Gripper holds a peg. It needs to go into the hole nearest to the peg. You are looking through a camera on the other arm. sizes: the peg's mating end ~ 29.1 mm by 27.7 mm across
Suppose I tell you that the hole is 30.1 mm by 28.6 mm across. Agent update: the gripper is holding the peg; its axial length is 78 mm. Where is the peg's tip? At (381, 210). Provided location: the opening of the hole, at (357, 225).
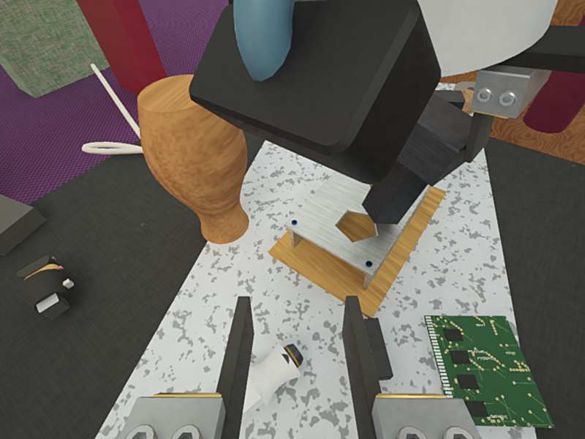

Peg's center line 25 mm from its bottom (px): (396, 186)
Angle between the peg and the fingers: 26.8°
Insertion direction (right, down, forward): [0.05, 0.63, 0.77]
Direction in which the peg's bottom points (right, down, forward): [-0.19, 0.62, 0.76]
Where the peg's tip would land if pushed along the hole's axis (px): (379, 216)
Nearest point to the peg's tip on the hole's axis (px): (358, 218)
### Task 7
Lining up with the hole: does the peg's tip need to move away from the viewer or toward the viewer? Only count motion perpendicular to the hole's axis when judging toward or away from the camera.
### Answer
Toward
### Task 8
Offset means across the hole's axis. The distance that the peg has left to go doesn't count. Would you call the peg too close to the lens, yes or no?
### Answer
No
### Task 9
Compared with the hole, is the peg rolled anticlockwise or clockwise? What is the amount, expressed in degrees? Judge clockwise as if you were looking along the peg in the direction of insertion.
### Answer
11.6° clockwise
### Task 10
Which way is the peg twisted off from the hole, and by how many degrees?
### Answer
Clockwise, 11.6°
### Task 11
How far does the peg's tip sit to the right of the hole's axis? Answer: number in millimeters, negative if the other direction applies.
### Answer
14
